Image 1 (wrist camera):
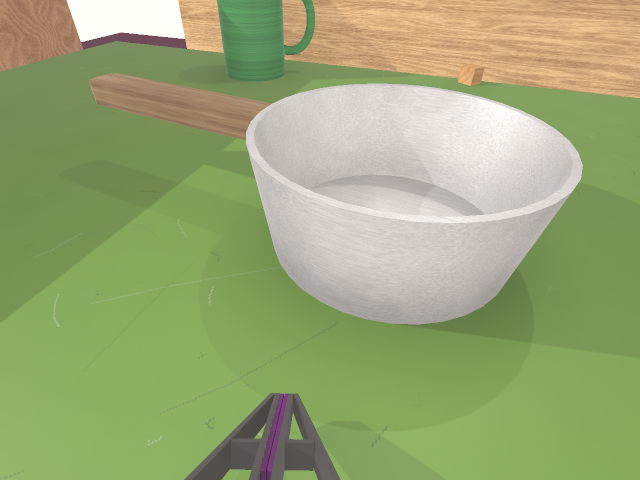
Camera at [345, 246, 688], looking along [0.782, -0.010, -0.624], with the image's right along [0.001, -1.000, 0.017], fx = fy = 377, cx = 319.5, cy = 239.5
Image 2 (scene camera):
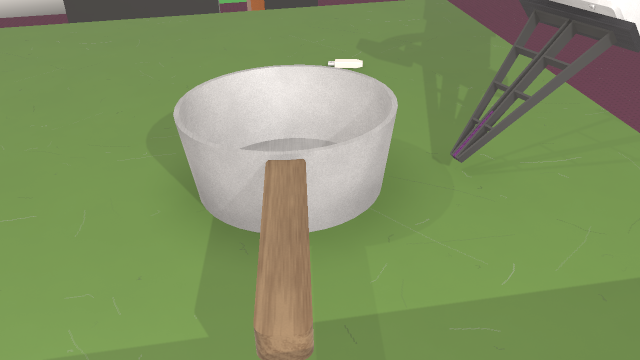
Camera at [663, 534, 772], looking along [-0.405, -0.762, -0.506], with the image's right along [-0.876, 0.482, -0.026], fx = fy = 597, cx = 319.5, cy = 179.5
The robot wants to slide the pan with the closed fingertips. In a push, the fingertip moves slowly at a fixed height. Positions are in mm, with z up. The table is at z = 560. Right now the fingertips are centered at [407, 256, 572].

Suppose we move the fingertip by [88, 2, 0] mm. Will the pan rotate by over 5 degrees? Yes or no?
Yes
